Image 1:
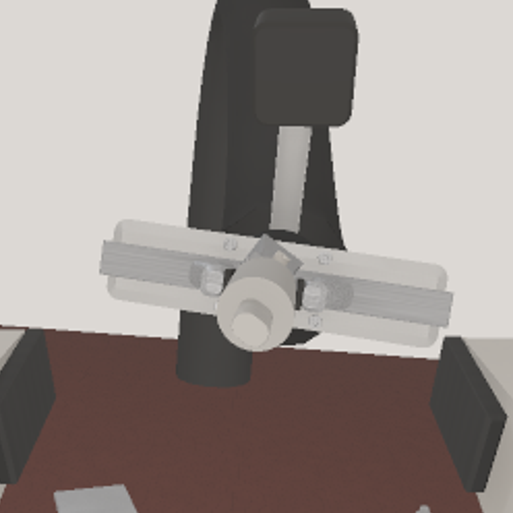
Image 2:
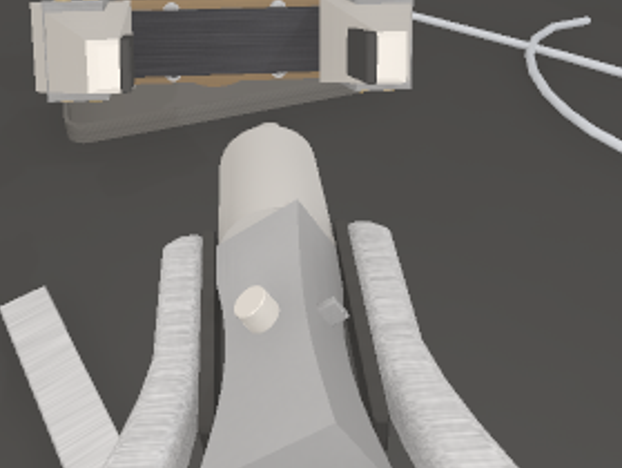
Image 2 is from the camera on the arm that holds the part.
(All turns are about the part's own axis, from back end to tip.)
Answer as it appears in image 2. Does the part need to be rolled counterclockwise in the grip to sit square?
No
